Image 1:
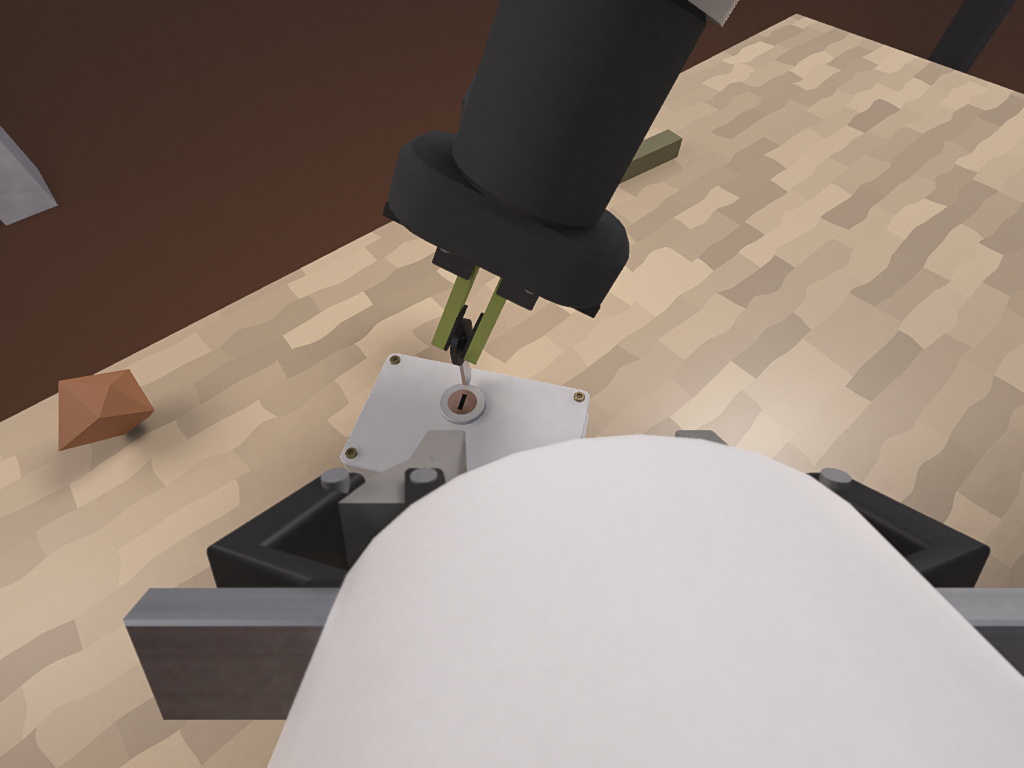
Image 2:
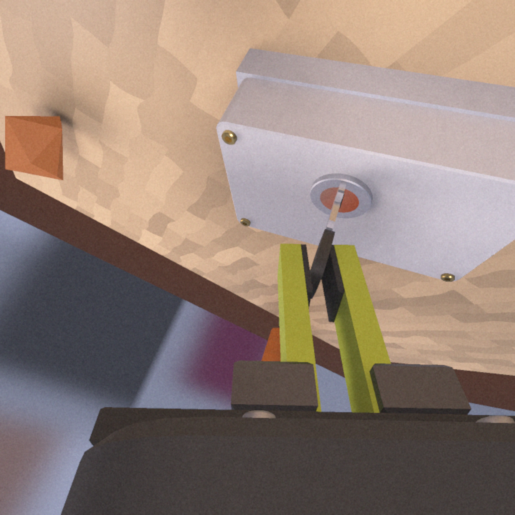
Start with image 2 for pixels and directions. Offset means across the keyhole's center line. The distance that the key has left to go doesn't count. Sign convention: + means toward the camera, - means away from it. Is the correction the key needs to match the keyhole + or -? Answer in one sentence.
The correction is -.
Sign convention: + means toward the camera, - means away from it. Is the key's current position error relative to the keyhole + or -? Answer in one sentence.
The error is +.
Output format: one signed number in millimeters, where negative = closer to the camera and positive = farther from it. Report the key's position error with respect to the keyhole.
-11.5
